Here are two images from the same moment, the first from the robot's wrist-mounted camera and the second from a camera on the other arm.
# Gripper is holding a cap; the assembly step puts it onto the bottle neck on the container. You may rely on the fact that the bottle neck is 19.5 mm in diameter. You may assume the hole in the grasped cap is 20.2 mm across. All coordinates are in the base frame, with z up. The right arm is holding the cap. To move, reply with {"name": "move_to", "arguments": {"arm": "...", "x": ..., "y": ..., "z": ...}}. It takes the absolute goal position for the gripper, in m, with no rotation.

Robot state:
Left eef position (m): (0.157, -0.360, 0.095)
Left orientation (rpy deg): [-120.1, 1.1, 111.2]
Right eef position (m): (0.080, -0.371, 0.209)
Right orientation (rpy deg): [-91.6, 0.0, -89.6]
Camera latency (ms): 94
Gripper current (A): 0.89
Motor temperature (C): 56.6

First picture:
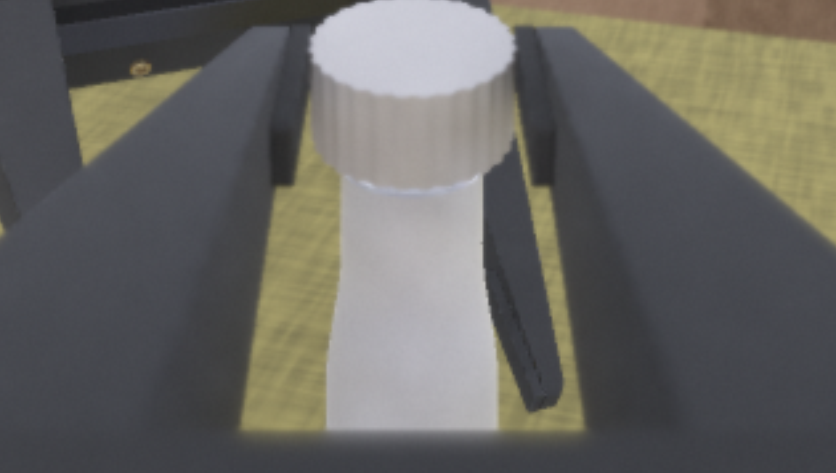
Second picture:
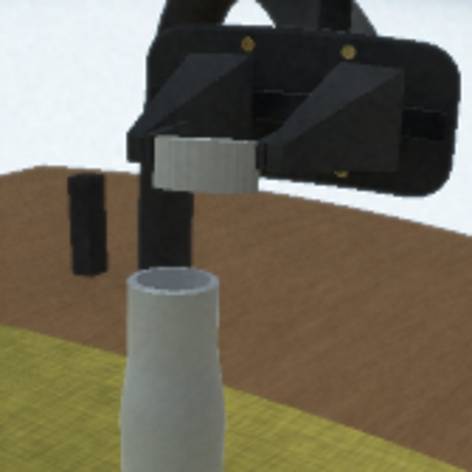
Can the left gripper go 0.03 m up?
{"name": "move_to", "arguments": {"arm": "left", "x": 0.157, "y": -0.360, "z": 0.125}}
